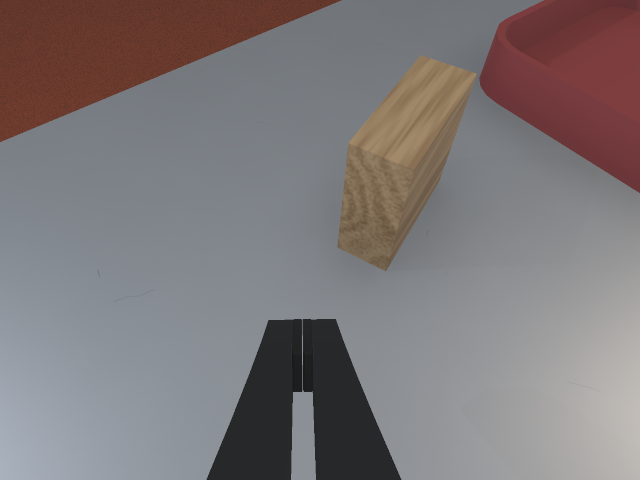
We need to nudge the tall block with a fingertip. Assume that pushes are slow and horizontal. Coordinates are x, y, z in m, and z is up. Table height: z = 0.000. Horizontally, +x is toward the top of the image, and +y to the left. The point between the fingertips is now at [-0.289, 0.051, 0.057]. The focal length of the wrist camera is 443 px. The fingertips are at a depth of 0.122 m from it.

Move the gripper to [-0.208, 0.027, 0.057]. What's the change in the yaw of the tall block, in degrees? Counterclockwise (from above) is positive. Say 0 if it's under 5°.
-7

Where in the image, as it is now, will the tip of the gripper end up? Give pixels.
[369, 139]

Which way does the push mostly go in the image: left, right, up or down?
up

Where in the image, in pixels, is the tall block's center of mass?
[402, 166]

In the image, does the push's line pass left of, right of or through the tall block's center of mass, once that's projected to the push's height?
Left of it
